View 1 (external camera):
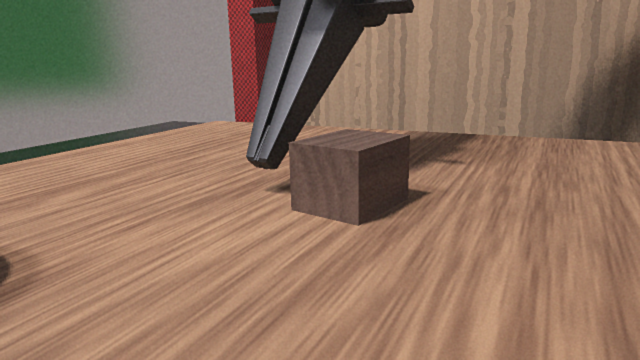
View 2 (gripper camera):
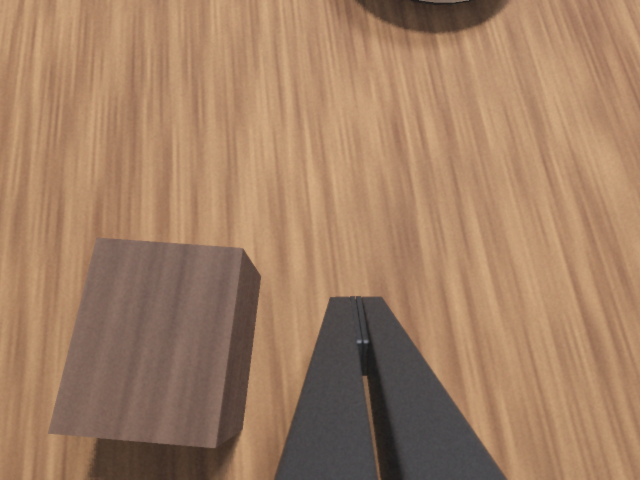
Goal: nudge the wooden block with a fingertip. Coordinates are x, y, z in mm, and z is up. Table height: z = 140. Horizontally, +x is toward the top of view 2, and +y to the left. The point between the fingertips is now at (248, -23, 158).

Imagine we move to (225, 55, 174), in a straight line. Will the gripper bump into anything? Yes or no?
Yes
